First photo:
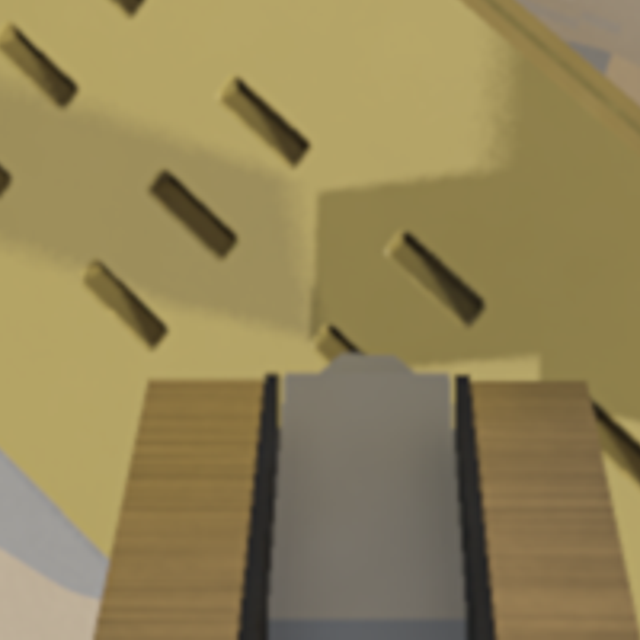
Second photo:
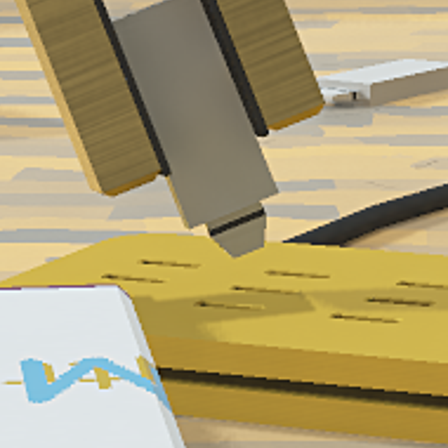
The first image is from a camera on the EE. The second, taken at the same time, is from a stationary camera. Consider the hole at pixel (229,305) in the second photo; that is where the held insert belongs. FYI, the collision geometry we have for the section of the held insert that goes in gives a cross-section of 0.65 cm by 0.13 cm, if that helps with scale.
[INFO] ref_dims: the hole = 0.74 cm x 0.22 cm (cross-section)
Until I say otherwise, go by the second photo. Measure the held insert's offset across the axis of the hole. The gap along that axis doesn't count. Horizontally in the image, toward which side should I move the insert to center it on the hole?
The left.
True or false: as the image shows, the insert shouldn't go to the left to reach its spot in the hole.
False
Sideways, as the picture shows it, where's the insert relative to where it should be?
Too far right
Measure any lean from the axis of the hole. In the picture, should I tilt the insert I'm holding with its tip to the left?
Yes
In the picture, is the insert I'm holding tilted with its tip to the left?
No
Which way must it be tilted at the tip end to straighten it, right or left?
left
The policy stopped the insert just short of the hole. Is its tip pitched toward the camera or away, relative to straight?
Its tip is pitched toward the camera.
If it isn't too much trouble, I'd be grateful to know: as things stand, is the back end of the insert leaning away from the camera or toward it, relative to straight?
Away
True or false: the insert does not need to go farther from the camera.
True
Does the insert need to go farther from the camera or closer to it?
Closer to the camera, by 5 mm.
